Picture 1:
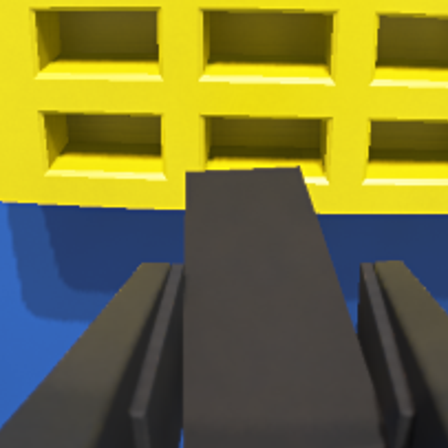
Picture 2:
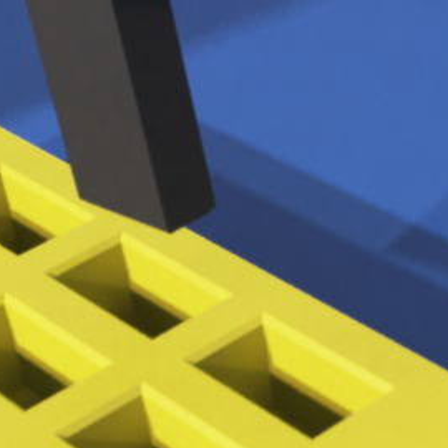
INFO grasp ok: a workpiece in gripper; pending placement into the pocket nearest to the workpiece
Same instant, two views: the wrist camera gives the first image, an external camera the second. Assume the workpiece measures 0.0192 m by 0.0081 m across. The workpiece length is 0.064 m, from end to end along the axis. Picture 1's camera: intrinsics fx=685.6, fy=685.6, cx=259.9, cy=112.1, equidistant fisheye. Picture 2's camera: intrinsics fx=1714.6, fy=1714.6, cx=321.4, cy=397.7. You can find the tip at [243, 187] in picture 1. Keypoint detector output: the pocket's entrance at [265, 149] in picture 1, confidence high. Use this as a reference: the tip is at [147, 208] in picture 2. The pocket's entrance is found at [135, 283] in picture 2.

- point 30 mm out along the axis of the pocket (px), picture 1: [263, 231]
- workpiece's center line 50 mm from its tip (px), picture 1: [274, 391]
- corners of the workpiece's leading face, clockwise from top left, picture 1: [191, 173], [293, 168], [293, 201], [193, 206]
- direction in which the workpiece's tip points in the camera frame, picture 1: [-0.09, -0.35, 0.93]
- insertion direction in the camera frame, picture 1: [0.02, -0.35, 0.94]
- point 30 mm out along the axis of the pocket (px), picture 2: [97, 83]
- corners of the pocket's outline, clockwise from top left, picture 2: [51, 272], [120, 236], [223, 295], [152, 334]
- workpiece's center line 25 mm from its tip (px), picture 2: [102, 27]
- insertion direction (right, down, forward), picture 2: [0.09, 0.79, 0.60]
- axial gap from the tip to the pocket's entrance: 12 mm
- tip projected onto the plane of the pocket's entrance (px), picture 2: [162, 287]
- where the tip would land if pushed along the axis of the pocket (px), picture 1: [245, 157]

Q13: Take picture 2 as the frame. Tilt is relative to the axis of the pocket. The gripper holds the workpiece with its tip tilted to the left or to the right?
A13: The tip is tilted to the right.

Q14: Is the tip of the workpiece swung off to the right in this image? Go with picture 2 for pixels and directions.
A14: Yes.

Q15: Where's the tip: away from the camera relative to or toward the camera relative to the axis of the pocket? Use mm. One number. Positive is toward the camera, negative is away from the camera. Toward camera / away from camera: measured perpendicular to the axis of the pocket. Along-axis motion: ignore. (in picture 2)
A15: 2

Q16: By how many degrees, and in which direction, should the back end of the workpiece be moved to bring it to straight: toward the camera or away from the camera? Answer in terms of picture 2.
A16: 5°, toward the camera

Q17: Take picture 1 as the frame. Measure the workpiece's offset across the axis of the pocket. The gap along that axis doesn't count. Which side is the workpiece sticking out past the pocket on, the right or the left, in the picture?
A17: left
